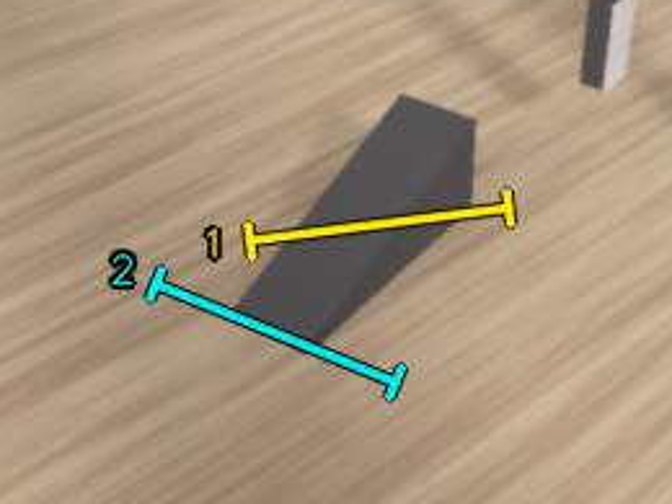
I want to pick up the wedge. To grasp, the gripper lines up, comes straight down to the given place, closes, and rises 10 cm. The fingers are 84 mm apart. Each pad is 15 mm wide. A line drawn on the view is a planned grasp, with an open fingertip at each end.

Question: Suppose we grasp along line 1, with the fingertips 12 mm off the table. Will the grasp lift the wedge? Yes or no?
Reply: No
